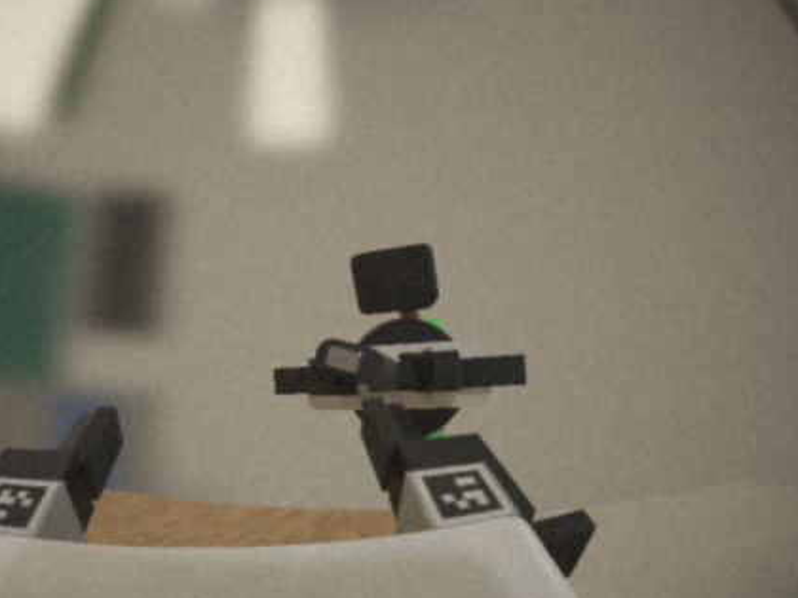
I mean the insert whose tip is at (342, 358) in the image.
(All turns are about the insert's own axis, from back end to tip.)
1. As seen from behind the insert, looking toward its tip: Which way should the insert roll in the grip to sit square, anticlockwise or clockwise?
Clockwise
